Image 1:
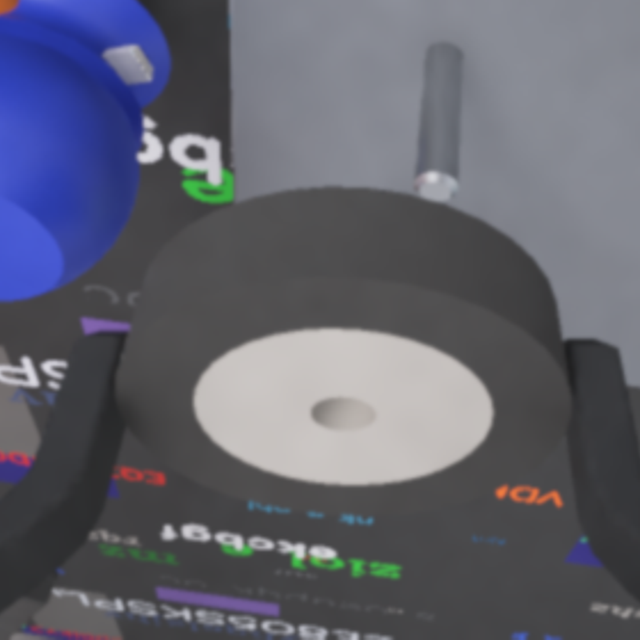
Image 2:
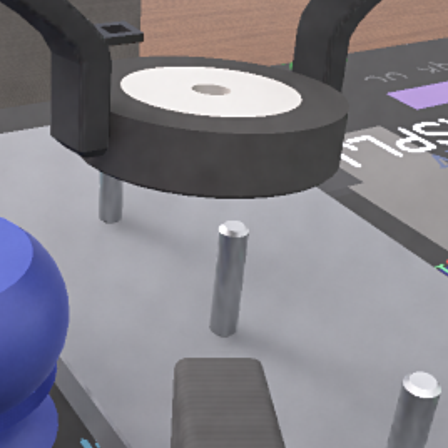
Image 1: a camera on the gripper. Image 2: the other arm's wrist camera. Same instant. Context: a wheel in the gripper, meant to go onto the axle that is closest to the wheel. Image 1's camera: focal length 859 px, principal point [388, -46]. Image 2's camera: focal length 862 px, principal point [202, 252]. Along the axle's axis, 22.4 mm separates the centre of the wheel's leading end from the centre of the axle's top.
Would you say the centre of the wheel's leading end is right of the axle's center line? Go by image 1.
no

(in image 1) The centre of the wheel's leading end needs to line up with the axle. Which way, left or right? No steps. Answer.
right

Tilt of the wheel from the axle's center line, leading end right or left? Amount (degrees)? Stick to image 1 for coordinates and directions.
3.9° left

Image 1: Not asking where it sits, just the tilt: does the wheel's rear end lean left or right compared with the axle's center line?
right

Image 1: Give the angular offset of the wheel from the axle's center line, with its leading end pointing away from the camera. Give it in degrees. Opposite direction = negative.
4.6

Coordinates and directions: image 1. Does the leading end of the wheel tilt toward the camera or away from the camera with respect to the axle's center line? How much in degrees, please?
4.6° away
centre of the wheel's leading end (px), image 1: [349, 320]
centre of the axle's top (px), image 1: [435, 191]
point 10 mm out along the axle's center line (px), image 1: [431, 247]
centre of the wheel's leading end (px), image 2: [205, 148]
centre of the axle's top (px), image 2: [234, 225]
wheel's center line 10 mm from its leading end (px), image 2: [210, 103]
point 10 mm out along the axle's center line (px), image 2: [238, 188]
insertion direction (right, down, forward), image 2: [-0.08, 0.85, 0.53]
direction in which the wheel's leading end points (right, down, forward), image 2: [-0.08, 0.90, 0.43]
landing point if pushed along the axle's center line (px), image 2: [198, 237]
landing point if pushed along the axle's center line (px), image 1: [367, 186]

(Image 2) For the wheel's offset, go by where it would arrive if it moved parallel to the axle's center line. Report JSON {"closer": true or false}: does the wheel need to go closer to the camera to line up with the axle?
{"closer": false}

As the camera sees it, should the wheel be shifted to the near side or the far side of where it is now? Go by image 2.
the far side
